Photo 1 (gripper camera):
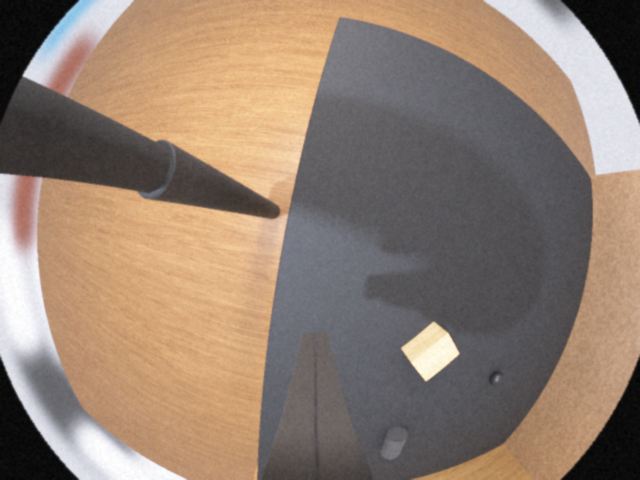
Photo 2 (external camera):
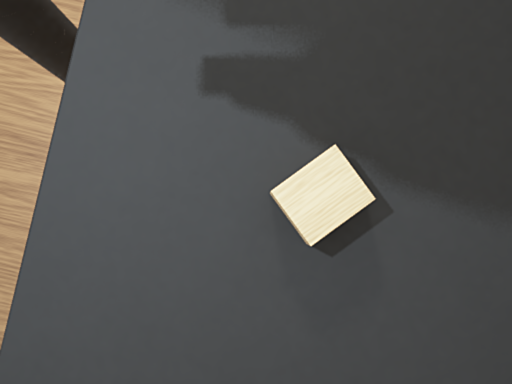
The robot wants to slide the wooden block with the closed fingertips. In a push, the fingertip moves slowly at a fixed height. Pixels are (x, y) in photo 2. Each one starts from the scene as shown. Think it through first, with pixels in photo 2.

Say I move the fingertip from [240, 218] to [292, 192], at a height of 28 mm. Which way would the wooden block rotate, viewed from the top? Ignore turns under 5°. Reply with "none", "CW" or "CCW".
Center of mass: [320, 195]
Looking along the push, its line passes 12 mm left of the center of mass.
Pushing on the left turns it clockwise.
Answer: CW

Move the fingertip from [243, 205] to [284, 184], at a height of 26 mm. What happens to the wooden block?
Center of mass: [320, 195]
Looking along the push, its line passes 22 mm left of the center of mass.
Pushing on the left turns it clockwise.
Answer: It slides, and turns clockwise by about 15° (seen from above).

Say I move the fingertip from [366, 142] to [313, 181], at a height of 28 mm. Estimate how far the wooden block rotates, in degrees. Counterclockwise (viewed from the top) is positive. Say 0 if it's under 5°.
Center of mass: [320, 195]
Looking along the push, its line passes 13 mm right of the center of mass.
Pushing on the right turns it counterclockwise.
Answer: 26

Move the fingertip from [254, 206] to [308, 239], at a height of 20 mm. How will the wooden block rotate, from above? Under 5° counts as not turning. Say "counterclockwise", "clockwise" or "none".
Center of mass: [320, 195]
Looking along the push, its line passes 35 mm right of the center of mass.
Pushing on the right turns it counterclockwise.
Answer: counterclockwise

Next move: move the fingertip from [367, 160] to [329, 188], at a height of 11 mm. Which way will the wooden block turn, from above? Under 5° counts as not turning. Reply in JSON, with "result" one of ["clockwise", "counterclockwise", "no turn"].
Center of mass: [320, 195]
The line of the push goes through the center of mass.
That leaves almost no lever to turn it.
Answer: {"result": "no turn"}

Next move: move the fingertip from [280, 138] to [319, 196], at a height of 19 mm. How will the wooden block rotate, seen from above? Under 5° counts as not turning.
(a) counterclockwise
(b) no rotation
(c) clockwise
Center of mass: [320, 195]
Looking along the push, its line passes 1 mm right of the center of mass.
That leaves almost no lever to turn it.
Answer: b

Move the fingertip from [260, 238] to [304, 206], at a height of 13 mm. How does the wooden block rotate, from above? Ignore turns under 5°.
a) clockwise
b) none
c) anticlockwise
Center of mass: [320, 195]
Looking along the push, its line passes 1 mm left of the center of mass.
That leaves almost no lever to turn it.
Answer: b

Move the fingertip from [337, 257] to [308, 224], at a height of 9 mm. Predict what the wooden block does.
Center of mass: [320, 195]
Looking along the push, its line passes 22 mm left of the center of mass.
Pushing on the left turns it clockwise.
Answer: It slides, and turns clockwise by about 25° (seen from above).
